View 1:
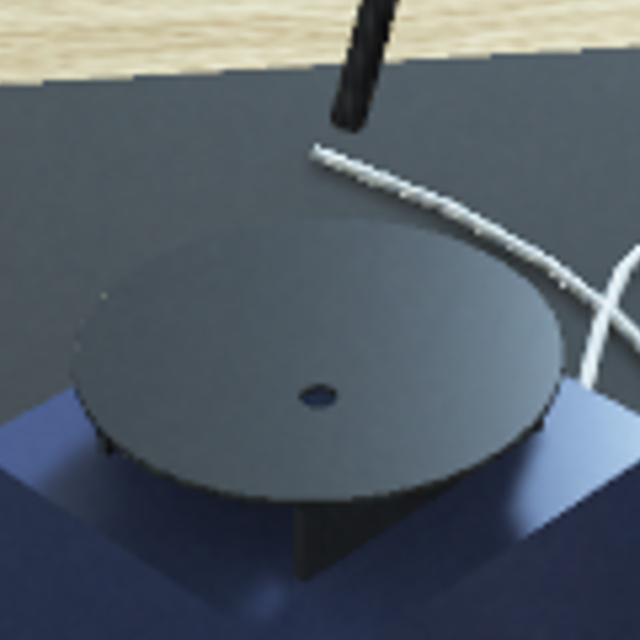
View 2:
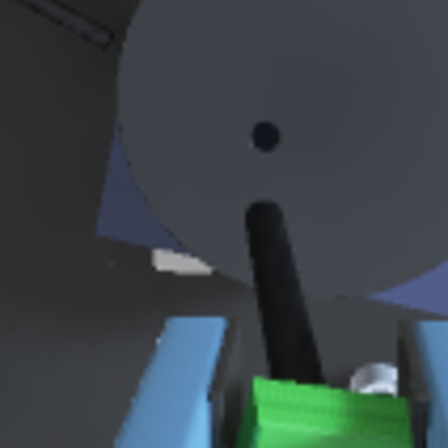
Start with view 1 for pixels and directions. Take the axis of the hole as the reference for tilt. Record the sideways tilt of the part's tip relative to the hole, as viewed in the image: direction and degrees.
Left, 14°

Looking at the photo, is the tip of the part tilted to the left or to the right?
To the left.

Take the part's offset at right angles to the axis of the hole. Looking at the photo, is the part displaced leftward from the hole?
No

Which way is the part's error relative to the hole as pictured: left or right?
Right
